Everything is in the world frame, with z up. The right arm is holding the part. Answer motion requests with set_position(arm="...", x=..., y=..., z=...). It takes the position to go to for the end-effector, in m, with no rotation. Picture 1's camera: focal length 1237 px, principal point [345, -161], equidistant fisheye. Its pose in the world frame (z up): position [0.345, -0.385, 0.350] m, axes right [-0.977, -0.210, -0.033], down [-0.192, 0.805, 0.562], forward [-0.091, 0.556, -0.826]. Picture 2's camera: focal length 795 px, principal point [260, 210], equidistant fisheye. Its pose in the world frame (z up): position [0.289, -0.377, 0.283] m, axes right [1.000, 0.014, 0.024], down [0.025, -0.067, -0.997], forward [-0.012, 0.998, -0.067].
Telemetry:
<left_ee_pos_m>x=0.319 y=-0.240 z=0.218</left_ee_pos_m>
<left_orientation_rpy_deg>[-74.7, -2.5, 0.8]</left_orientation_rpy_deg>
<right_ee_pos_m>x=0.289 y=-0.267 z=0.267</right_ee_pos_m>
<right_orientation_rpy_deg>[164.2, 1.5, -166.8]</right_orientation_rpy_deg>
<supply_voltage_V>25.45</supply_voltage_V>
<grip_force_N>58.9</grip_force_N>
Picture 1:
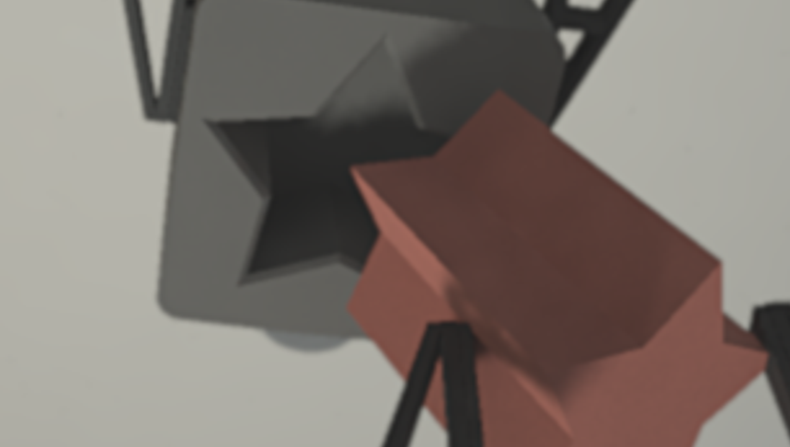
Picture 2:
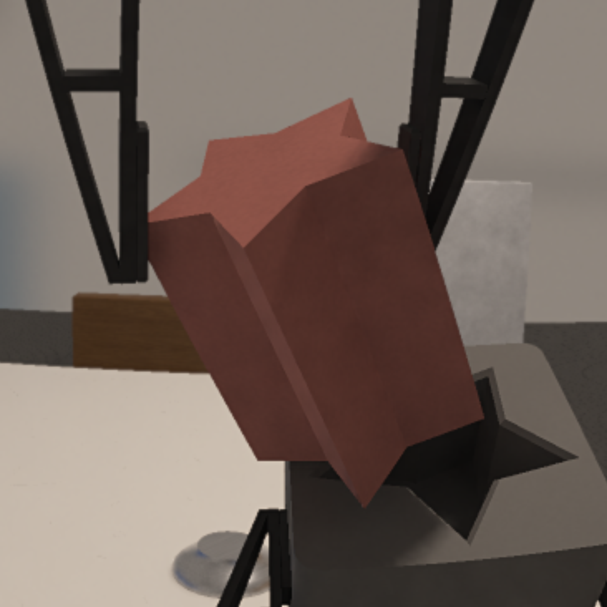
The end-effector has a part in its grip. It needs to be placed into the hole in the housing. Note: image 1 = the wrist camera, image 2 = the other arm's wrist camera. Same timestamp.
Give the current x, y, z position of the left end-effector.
x=0.319 y=-0.240 z=0.218
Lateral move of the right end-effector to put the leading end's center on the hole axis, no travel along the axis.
set_position(arm="right", x=0.302, y=-0.266, z=0.268)
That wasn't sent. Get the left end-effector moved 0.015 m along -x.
set_position(arm="left", x=0.304, y=-0.240, z=0.218)
